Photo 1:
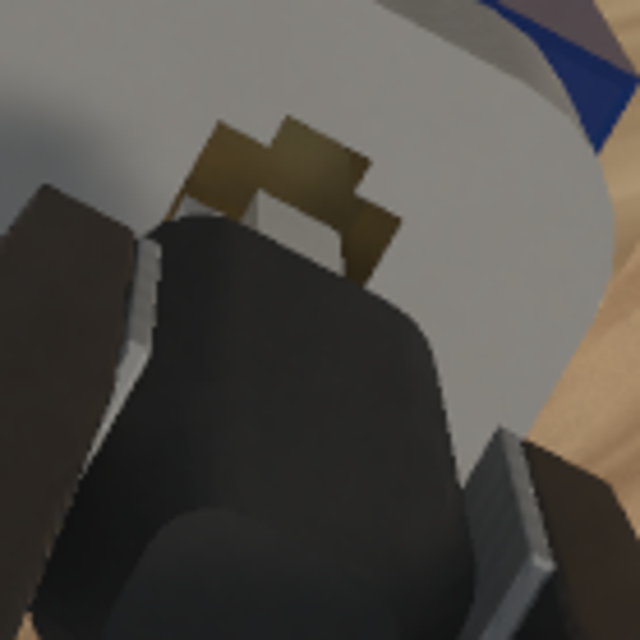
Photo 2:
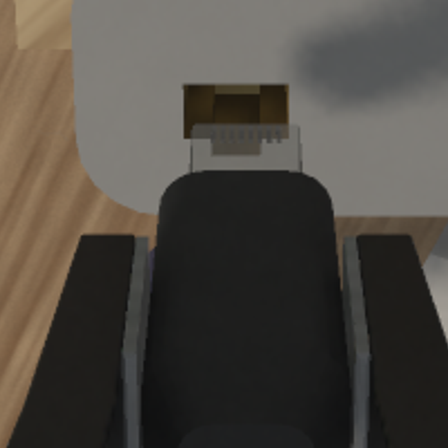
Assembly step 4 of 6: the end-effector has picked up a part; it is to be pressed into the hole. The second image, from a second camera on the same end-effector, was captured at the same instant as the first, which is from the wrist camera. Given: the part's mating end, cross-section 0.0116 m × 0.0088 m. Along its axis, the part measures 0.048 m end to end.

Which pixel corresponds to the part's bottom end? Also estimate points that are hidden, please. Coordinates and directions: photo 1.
(250, 295)

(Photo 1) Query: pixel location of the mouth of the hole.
(281, 223)

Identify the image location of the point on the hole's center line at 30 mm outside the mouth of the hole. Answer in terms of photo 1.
(288, 381)

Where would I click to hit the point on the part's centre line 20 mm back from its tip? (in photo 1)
(250, 411)

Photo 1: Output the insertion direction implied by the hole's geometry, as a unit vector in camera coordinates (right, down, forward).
[0.00, -0.14, 0.99]

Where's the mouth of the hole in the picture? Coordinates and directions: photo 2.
(236, 111)

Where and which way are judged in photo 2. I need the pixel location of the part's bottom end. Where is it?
(245, 150)

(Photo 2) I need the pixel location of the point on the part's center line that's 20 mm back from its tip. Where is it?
(246, 258)

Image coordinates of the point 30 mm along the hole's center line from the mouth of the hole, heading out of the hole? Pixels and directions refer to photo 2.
(234, 264)

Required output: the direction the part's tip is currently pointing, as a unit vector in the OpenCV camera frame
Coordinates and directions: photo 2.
[0.00, -0.32, 0.95]

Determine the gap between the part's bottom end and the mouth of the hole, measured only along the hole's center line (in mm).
12

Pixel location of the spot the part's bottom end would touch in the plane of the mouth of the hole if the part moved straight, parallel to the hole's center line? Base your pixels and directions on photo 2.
(245, 98)

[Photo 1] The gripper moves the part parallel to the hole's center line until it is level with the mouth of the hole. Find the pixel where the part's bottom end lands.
(249, 240)

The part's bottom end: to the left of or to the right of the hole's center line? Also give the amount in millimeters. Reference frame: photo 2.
1 mm right

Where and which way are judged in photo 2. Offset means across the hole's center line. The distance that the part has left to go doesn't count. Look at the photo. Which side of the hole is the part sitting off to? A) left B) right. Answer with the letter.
B

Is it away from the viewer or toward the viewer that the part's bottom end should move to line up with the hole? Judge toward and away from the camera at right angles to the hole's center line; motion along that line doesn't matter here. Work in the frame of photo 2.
Away
